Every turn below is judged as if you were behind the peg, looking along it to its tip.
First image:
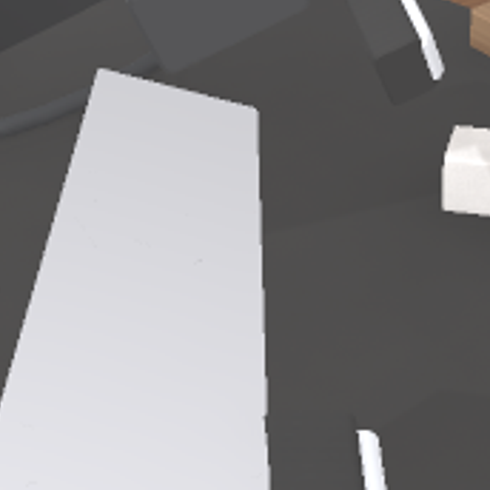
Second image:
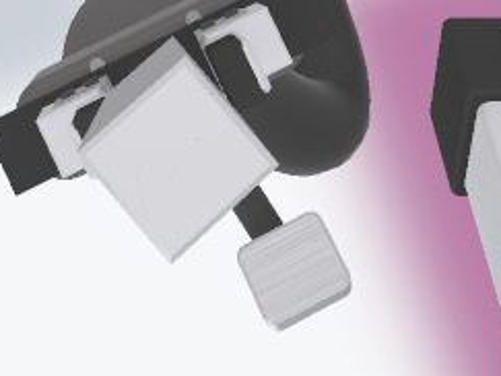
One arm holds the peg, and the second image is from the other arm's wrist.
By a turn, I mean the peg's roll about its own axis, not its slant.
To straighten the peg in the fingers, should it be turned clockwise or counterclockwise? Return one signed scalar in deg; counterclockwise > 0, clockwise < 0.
15
